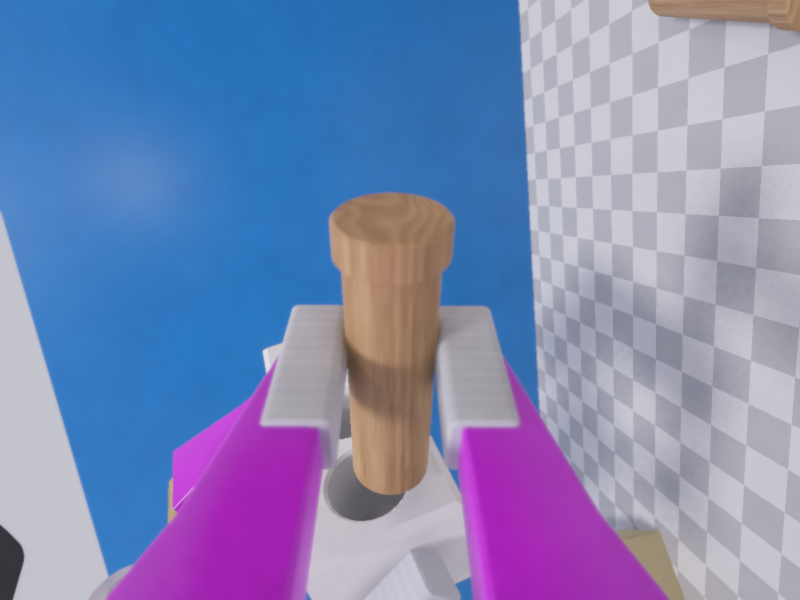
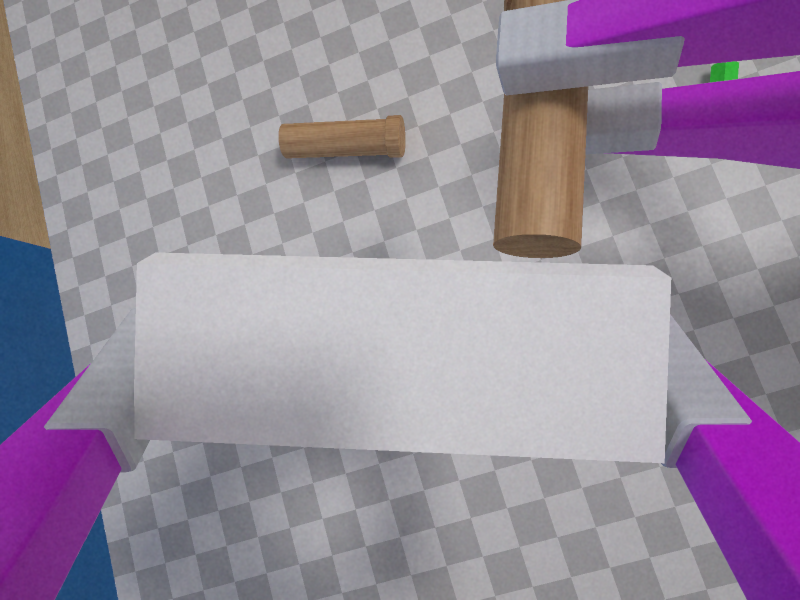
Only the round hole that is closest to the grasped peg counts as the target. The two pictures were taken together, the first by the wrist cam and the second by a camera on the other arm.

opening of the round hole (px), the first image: (367, 480)
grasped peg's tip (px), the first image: (390, 461)
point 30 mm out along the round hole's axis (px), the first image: (334, 382)
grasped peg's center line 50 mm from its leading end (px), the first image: (391, 259)
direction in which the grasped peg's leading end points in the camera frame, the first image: [-0.01, 0.82, 0.57]
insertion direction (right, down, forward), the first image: [0.17, 0.81, 0.56]
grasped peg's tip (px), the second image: (536, 247)
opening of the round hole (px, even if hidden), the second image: (535, 269)
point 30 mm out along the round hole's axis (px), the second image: (541, 97)
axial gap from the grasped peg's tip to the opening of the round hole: 4.4 mm
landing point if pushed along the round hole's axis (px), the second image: (535, 270)
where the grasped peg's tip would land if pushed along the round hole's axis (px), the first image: (394, 474)

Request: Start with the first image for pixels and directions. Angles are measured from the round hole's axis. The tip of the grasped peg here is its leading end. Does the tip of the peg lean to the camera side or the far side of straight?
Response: It leans to the far side, by 3°.

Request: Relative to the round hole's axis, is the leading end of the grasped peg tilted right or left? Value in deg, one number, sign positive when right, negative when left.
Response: -10

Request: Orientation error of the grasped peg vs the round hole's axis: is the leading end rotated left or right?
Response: left

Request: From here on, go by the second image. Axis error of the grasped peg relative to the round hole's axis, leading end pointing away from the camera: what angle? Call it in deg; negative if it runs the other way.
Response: -10

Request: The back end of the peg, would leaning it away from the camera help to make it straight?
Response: No
